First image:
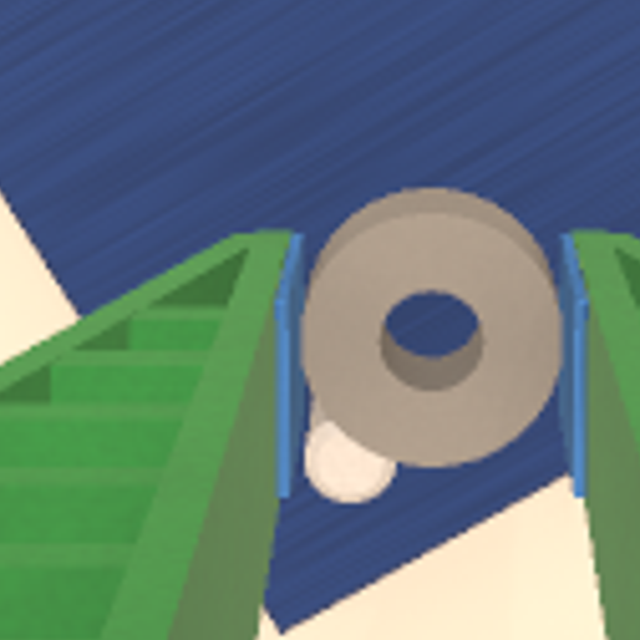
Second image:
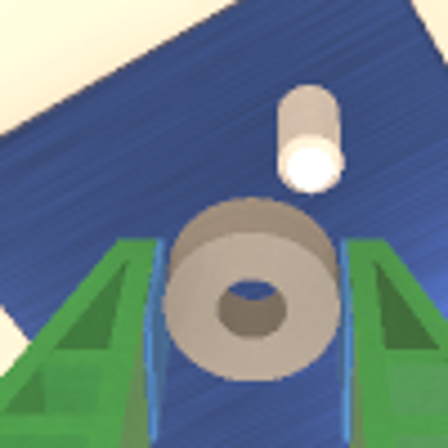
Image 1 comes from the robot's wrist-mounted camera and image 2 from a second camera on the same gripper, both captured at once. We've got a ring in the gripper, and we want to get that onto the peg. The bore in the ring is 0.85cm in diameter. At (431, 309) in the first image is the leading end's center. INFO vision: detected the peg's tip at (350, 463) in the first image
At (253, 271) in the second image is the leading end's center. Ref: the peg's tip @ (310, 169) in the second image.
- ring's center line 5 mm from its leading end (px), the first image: (431, 326)
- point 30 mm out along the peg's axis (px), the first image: (335, 610)
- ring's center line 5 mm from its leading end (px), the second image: (252, 292)
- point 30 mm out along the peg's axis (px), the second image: (314, 300)
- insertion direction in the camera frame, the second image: [0.00, -0.51, 0.86]
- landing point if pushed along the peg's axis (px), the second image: (253, 268)
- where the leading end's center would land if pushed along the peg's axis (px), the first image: (431, 306)
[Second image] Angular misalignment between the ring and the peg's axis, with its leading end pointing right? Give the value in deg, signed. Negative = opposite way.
0
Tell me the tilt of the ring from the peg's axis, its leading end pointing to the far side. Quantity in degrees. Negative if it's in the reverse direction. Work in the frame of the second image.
0
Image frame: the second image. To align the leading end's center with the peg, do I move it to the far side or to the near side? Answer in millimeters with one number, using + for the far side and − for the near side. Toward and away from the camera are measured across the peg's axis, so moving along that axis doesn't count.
-14
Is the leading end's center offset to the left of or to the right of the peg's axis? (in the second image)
left
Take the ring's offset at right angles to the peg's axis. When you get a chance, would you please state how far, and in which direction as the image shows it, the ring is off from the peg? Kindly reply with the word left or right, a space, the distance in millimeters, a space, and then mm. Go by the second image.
left 7 mm
